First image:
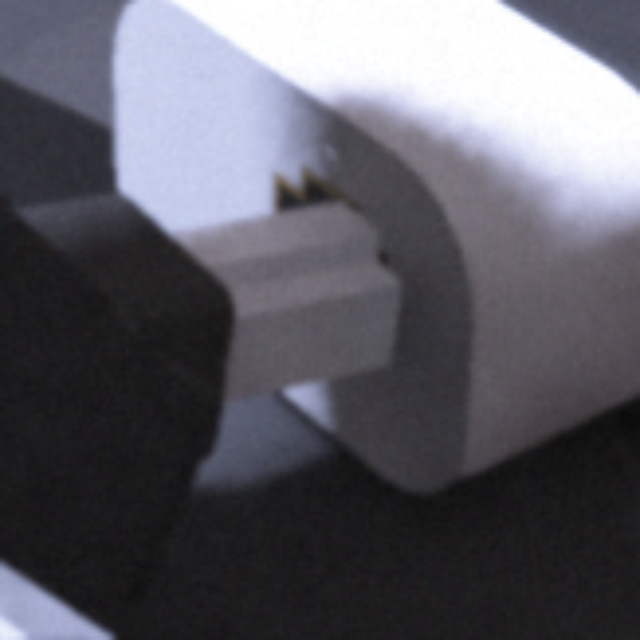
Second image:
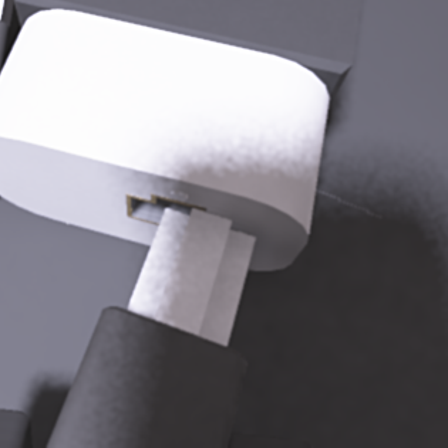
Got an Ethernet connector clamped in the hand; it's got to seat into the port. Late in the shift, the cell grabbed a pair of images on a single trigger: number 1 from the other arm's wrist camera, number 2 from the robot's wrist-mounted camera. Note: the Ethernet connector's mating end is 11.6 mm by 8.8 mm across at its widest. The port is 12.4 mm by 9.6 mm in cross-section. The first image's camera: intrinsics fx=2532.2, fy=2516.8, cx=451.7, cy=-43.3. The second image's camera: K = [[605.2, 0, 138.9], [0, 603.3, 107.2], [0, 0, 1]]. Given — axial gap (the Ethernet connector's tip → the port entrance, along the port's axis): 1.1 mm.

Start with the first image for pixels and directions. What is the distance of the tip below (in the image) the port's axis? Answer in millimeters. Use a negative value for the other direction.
+2.2

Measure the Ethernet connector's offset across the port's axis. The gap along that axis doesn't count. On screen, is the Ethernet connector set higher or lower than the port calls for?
lower

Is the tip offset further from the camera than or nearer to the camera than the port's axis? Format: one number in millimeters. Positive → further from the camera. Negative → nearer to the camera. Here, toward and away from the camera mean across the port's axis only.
-3.9

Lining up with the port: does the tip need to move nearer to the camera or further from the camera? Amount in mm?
Further, 3.9 mm

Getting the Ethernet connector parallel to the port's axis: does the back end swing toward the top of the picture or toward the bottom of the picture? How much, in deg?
Down, 9°

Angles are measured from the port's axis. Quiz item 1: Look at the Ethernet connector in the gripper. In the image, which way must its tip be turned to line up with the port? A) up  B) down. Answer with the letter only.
A

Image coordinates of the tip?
(353, 284)

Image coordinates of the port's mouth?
(327, 261)

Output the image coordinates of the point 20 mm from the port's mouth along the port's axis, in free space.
(90, 355)

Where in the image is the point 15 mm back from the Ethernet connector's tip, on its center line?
(169, 322)

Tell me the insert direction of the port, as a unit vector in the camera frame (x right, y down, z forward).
[0.78, -0.25, 0.58]

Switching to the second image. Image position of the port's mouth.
(176, 218)

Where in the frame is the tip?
(207, 233)

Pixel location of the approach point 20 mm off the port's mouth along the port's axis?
(134, 376)

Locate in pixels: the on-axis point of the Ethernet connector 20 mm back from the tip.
(157, 388)

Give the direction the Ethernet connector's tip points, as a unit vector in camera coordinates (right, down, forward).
[0.34, -0.74, 0.58]

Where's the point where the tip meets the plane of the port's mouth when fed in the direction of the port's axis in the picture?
(209, 225)

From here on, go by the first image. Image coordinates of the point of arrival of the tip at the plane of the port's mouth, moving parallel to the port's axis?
(365, 280)

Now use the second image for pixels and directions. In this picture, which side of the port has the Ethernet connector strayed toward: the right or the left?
It has strayed toward the right.

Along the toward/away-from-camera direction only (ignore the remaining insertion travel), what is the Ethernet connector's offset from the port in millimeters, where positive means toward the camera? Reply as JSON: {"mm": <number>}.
{"mm": 0.9}

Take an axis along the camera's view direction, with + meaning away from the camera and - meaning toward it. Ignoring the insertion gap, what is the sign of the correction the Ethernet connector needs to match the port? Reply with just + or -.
+
